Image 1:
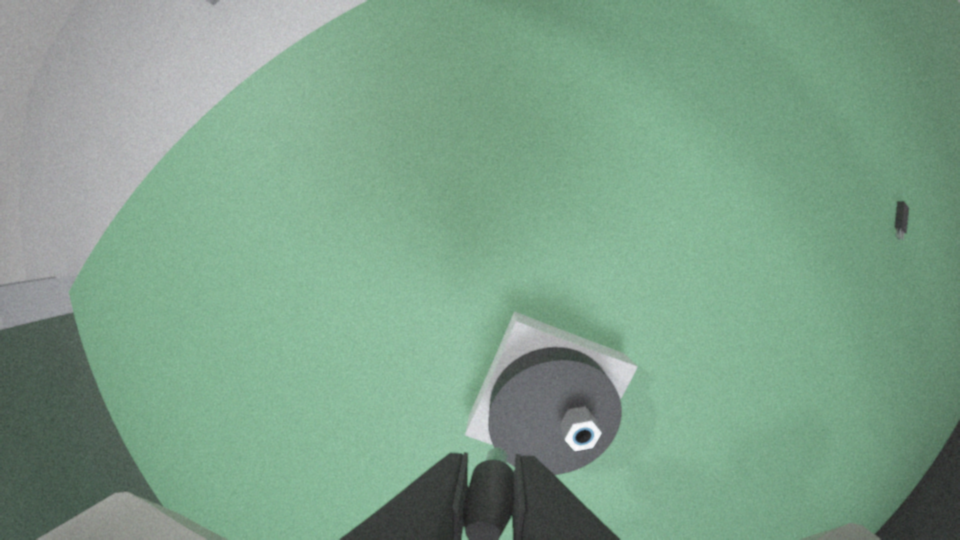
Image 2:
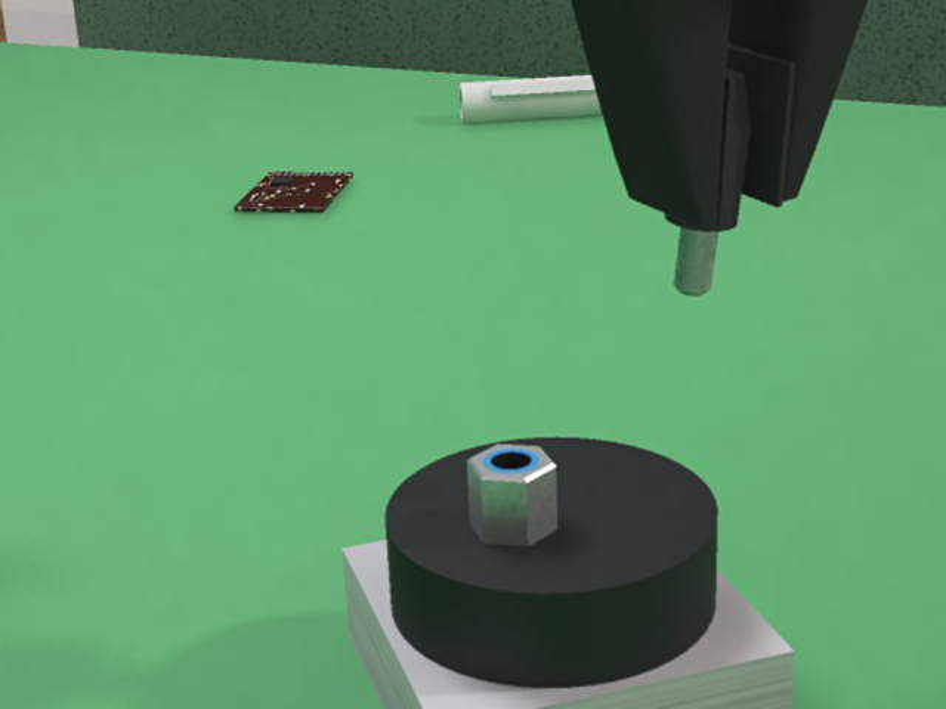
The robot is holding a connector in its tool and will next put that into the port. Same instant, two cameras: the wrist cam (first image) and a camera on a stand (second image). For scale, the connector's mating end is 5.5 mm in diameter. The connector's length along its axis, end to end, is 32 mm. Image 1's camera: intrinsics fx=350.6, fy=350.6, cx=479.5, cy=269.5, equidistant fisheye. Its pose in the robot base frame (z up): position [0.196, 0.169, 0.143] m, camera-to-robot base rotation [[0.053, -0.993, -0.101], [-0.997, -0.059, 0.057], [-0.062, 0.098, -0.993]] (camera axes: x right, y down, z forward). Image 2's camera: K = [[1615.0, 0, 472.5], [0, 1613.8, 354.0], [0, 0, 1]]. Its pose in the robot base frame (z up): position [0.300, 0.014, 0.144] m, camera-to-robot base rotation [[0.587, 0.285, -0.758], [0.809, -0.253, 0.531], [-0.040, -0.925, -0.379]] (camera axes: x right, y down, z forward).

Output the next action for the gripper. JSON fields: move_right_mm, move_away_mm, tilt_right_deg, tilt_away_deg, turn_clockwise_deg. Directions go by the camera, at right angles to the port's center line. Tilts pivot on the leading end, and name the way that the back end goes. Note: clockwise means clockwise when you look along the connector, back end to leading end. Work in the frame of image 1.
{"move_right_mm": 26.1, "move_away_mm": 13.9, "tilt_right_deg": 3, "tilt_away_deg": 6, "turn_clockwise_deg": 0}
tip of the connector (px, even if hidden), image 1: [497, 454]
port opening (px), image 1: [583, 436]
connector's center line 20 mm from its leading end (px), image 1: [489, 498]
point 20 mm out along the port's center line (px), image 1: [596, 472]
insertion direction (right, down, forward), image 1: [0.06, -0.10, 0.99]
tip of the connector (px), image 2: [691, 291]
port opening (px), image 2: [511, 460]
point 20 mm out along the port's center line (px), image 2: [506, 330]
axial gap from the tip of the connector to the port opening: 20.4 mm
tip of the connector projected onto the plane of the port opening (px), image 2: [689, 419]
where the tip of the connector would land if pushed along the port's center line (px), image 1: [498, 418]
